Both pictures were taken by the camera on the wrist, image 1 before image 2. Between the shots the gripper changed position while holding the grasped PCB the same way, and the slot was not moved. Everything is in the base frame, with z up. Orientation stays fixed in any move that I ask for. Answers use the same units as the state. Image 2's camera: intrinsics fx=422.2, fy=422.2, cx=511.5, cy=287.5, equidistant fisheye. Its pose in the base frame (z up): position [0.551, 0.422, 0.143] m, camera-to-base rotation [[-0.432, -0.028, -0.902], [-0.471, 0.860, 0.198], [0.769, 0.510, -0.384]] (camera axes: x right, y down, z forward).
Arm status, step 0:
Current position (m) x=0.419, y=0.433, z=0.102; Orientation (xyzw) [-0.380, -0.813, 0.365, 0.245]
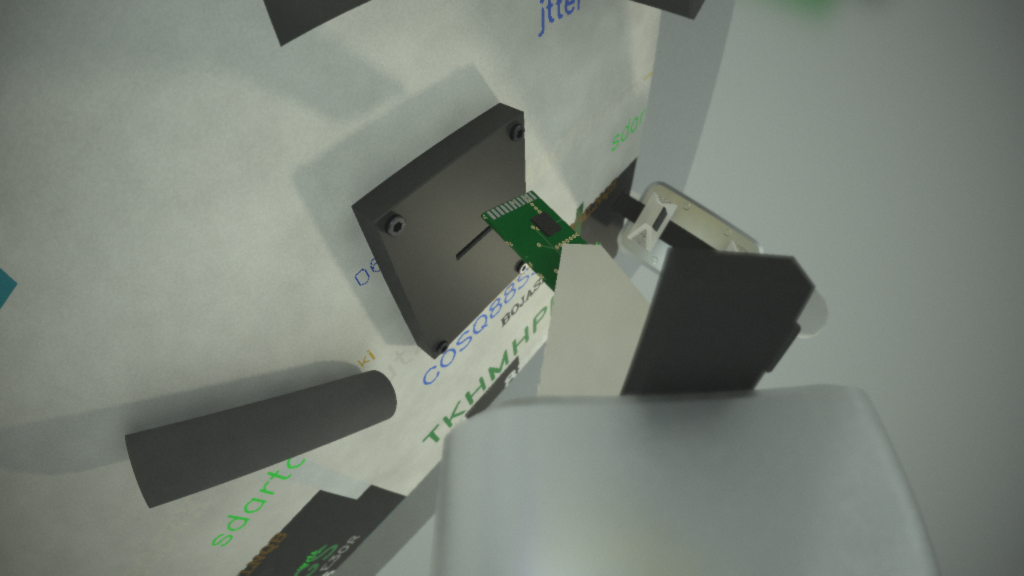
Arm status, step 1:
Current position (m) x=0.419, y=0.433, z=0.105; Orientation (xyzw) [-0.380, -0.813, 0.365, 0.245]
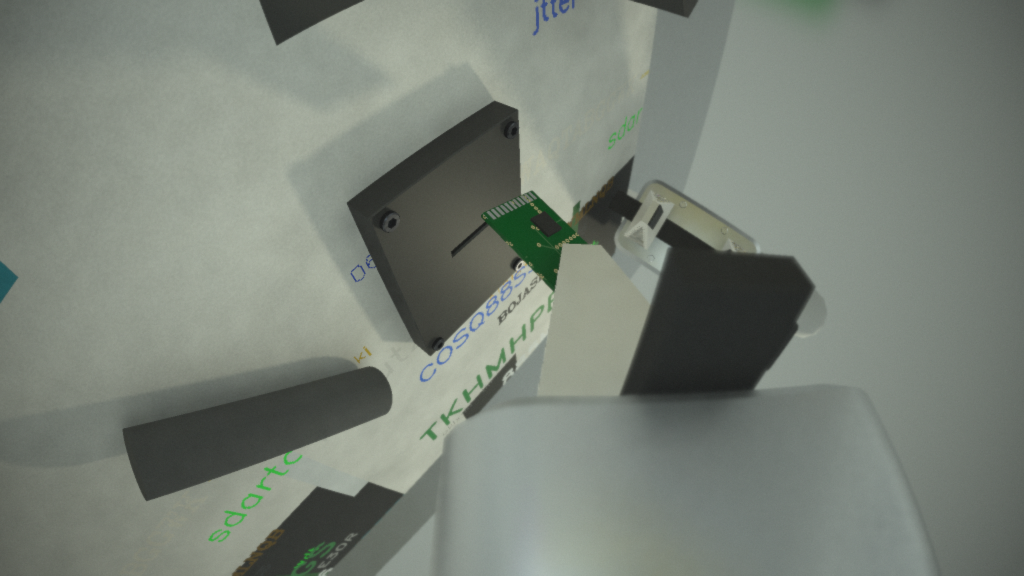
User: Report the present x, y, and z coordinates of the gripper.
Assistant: x=0.419, y=0.433, z=0.105
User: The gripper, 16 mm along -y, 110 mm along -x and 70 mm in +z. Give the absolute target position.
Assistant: x=0.309, y=0.417, z=0.175
